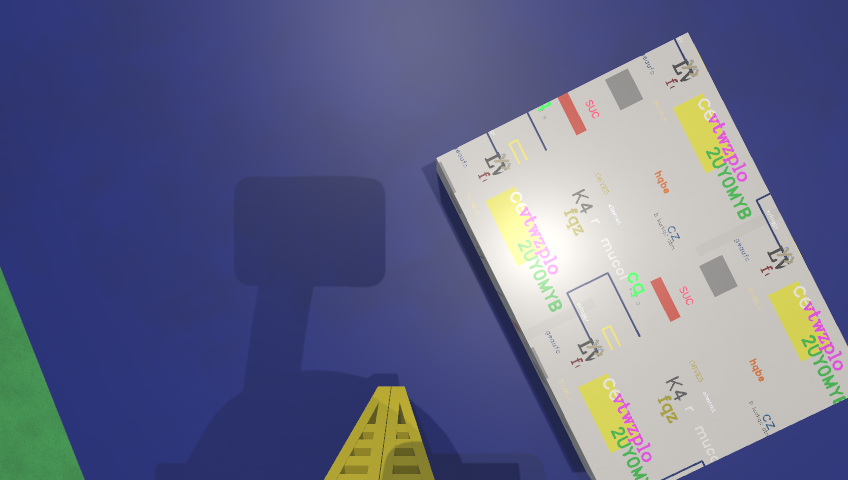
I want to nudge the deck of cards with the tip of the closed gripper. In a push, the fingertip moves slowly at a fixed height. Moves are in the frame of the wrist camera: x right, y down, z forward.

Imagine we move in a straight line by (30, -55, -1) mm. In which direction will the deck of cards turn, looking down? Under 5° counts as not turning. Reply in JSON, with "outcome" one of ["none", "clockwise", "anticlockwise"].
{"outcome": "clockwise"}

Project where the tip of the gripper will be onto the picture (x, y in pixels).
(505, 192)
